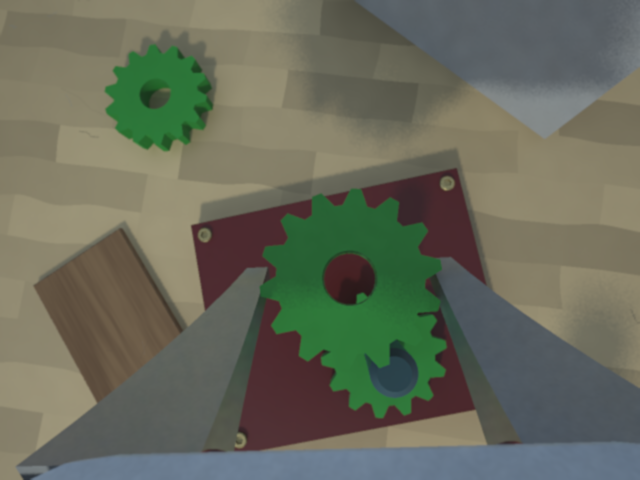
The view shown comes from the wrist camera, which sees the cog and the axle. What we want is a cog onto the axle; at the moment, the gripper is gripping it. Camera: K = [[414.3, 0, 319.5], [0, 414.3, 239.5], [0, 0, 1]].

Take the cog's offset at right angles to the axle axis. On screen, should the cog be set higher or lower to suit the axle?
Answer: lower

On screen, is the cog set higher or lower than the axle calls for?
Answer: higher

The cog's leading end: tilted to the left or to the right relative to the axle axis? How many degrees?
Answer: 0°

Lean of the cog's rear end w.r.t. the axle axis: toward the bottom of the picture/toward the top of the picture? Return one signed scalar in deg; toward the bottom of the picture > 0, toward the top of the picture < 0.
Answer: 0
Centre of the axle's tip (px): (394, 374)
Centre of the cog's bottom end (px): (349, 278)
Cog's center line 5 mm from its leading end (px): (349, 278)
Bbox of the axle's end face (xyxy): [377, 356, 412, 392]
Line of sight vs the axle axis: 13°
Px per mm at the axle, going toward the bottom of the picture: 3.8
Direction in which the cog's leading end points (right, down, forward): [0.07, 0.12, 0.99]
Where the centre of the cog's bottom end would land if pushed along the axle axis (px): (349, 279)
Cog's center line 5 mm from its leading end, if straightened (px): (349, 278)
